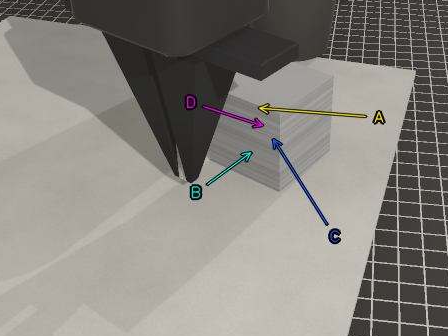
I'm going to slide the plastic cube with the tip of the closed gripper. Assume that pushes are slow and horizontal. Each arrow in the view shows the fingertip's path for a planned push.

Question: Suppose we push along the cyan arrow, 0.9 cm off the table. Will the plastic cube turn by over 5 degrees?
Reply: No.
